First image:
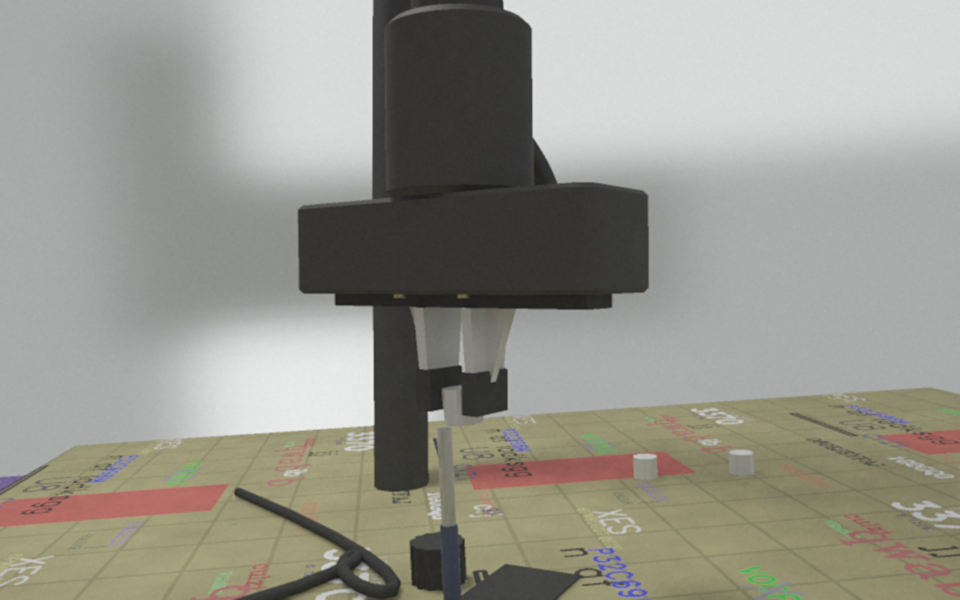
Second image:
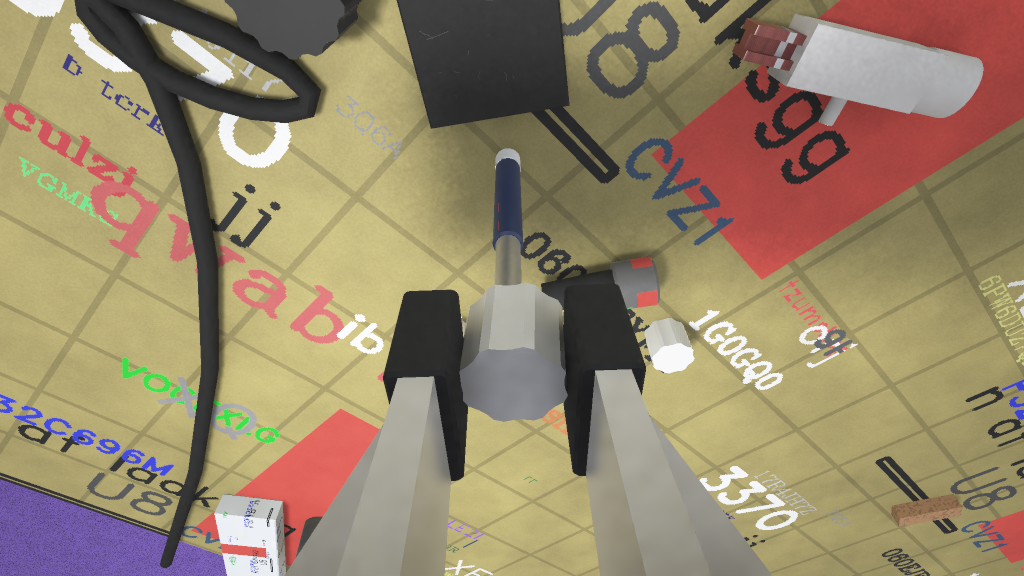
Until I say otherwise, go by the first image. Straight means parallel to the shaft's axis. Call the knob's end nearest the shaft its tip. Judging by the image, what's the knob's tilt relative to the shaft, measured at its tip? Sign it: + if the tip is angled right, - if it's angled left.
2°
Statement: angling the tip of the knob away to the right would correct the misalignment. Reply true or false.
false
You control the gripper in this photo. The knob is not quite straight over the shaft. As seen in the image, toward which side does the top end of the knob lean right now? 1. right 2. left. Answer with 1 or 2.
2
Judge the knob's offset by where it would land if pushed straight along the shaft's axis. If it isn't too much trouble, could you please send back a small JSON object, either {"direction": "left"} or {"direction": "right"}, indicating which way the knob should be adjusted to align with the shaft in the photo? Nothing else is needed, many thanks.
{"direction": "left"}
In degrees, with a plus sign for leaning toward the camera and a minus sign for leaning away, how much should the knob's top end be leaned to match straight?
+2°
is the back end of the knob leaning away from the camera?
yes
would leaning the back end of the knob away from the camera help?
no
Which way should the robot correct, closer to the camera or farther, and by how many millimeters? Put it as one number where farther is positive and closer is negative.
-7.8 mm
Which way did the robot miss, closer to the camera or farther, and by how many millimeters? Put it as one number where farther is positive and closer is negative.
+7.8 mm
